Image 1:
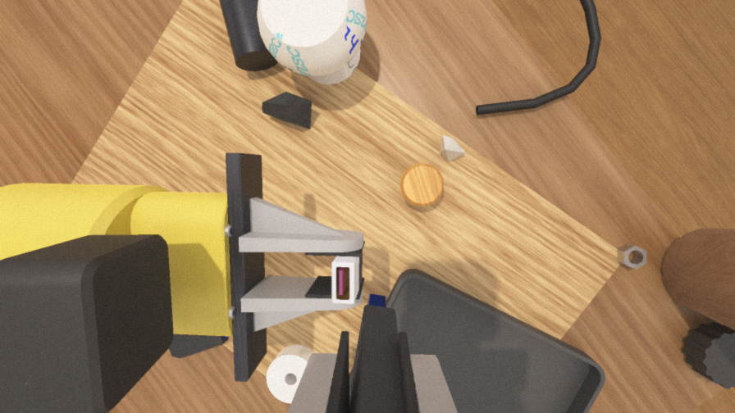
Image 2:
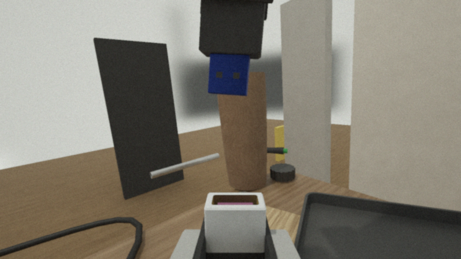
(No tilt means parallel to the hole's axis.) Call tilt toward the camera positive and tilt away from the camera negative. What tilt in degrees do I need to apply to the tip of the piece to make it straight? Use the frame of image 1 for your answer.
-3°
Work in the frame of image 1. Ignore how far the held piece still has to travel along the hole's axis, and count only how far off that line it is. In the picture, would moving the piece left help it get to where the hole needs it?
Yes
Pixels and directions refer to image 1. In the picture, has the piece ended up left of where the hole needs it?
No
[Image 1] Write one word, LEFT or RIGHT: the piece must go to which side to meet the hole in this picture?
LEFT
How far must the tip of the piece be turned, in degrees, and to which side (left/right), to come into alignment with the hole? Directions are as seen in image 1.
6 degrees, right
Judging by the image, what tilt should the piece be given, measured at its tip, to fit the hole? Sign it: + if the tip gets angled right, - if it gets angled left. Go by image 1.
6°
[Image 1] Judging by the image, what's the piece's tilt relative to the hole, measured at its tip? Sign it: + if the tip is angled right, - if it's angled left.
-6°
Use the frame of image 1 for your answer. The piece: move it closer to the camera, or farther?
Farther
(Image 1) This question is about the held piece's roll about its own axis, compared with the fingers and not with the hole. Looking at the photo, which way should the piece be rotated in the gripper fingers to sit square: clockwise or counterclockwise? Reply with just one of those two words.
counterclockwise
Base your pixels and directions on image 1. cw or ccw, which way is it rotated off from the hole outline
cw
